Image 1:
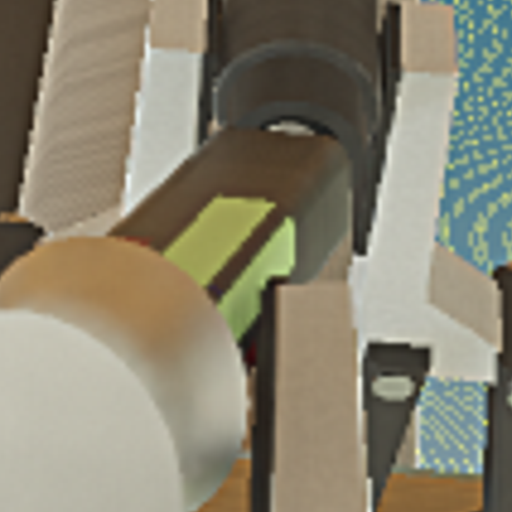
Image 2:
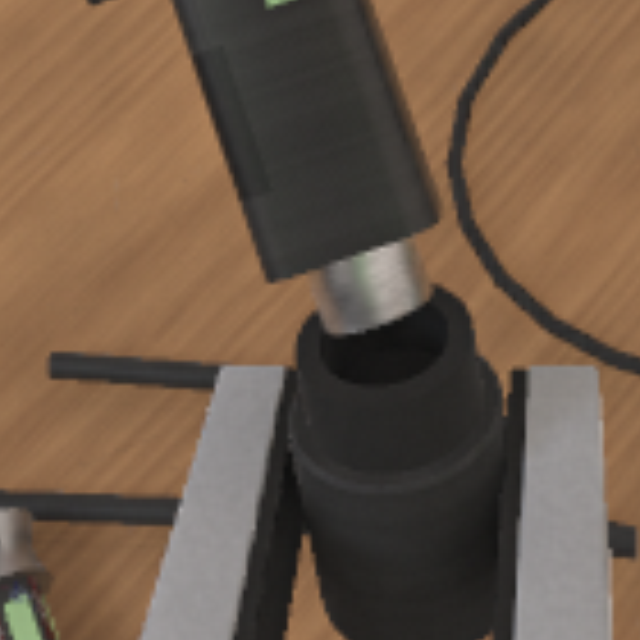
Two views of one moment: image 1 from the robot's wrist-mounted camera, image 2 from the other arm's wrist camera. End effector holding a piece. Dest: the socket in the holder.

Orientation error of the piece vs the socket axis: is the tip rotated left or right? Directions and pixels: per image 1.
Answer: Right

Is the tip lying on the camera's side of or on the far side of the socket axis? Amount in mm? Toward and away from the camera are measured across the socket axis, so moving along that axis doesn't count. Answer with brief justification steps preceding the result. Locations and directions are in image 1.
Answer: Image 1: tip at (293, 167), socket at (294, 155)
Image 2: tip at (379, 311), socket at (384, 338)
Let g be the gap along the axis, d the offset away from image 1's camera, and s the offset to the right in image 1
s ≈ -0.1 mm
In image 1 it looks 1.1 mm out along the axis: 0.68 g + 0.73 d = 1.1
In image 2 it looks 1.9 mm out along the axis: 0.75 g - 0.65 d - 0.12 s = 1.9
Solving: g = 2.1 mm, d = -0.5 mm
Answer: 0.5 mm to the camera's side

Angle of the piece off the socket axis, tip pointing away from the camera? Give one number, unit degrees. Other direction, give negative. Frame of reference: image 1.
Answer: 25
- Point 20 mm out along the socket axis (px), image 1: (287, 326)
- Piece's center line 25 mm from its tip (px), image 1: (210, 262)
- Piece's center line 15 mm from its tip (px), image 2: (313, 116)
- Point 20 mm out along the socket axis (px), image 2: (346, 112)
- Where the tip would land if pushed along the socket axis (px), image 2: (383, 333)
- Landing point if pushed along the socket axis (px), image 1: (293, 151)

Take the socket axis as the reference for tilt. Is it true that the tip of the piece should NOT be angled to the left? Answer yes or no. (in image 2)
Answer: no

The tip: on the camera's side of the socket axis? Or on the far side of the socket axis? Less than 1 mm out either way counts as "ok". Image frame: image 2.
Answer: ok

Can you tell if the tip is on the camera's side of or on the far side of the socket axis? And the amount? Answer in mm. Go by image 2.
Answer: 0.5 mm to the far side
